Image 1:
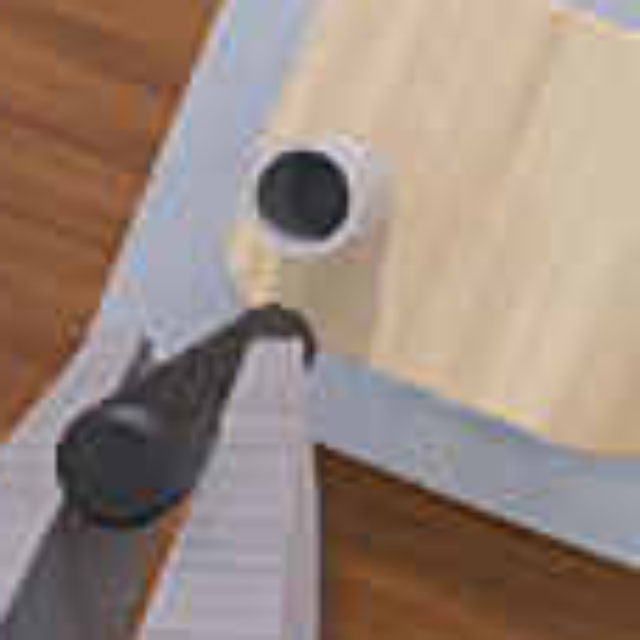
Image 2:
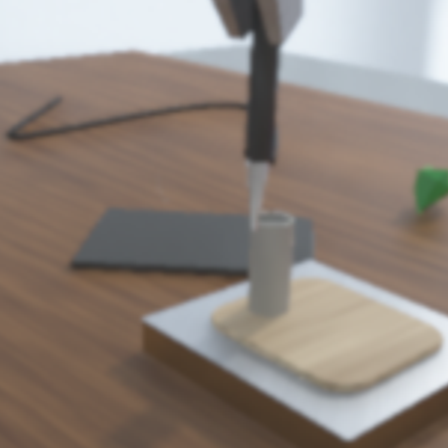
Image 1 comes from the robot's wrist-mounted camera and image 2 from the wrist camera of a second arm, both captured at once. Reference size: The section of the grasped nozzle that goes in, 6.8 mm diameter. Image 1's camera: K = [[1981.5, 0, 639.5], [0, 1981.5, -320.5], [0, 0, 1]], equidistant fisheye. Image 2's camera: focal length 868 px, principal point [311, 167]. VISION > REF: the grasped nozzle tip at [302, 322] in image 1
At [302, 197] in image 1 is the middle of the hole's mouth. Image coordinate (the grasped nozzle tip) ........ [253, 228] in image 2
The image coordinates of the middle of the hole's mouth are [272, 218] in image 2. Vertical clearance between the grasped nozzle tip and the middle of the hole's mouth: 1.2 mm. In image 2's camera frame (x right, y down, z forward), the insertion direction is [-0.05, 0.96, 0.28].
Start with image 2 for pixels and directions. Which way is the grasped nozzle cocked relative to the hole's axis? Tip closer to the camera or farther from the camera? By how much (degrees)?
farther, 1°

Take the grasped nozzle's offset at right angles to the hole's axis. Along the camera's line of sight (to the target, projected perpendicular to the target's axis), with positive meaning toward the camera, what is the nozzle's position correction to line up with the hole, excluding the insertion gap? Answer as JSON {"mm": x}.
{"mm": -13}

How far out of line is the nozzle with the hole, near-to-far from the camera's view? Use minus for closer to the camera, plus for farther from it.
-13 mm

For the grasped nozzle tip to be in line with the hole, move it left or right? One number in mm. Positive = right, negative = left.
6

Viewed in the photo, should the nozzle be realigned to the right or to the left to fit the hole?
Right
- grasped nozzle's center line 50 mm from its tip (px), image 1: [226, 383]
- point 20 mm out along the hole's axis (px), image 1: [270, 205]
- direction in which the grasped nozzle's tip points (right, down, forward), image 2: [-0.08, 0.95, 0.29]
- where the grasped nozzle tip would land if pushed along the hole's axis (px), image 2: [253, 232]
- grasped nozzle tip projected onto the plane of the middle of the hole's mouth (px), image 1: [304, 321]
